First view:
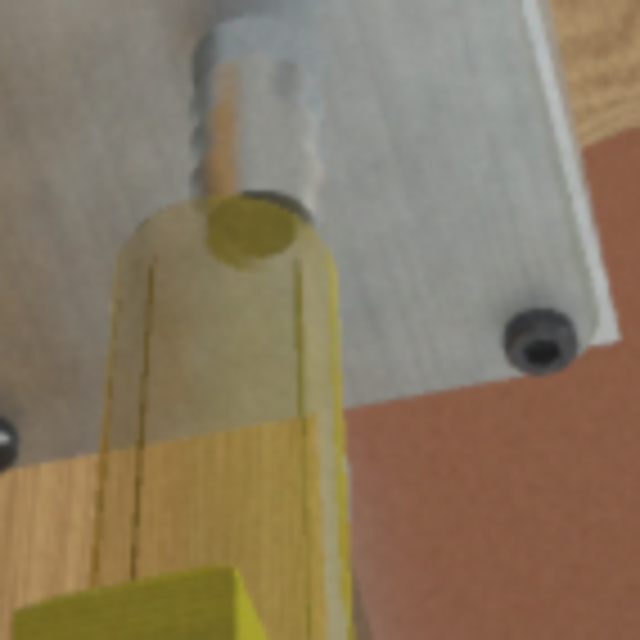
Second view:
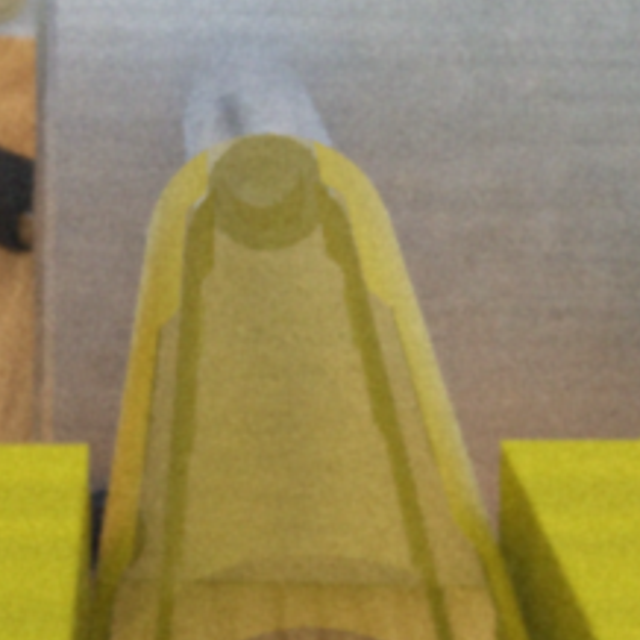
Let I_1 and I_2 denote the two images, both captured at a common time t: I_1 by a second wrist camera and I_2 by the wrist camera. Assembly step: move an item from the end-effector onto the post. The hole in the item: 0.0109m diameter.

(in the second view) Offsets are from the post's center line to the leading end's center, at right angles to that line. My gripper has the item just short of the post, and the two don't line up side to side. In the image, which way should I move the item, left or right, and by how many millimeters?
Right, 0.7 mm
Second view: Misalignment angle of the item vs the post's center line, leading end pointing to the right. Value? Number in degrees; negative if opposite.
2.8
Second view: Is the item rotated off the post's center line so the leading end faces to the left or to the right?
right
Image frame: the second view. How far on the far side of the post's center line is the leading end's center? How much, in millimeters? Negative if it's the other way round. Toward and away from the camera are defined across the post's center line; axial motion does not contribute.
2.5
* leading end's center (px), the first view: (225, 278)
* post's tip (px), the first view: (260, 231)
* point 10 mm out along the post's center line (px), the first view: (262, 342)
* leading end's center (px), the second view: (269, 250)
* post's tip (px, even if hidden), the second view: (267, 192)
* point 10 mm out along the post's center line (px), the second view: (280, 244)
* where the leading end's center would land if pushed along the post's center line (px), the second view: (265, 230)
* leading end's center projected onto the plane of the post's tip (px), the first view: (225, 237)
